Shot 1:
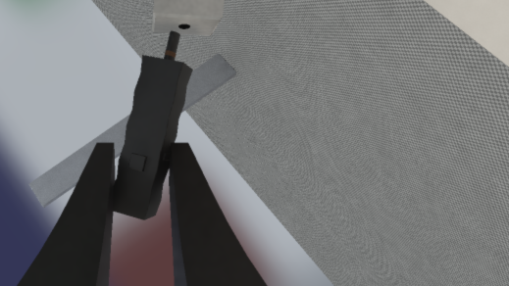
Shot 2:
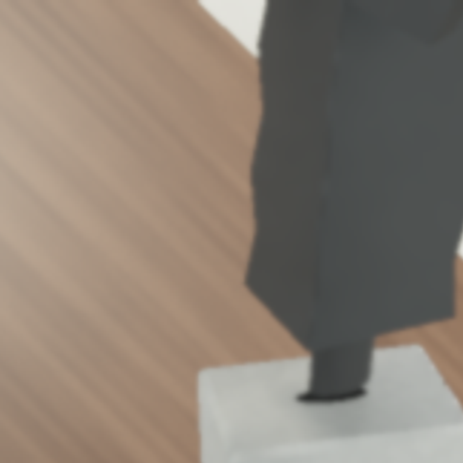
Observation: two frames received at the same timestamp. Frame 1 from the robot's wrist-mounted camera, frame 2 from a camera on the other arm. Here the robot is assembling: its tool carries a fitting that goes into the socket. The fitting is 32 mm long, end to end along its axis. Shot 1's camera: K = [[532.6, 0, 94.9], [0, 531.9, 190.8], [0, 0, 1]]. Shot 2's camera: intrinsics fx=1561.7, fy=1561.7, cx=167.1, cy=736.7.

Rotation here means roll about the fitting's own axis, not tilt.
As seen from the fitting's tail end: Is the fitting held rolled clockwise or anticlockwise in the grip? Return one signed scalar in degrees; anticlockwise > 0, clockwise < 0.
16
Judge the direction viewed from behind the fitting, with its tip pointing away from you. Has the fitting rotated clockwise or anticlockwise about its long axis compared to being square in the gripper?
anticlockwise
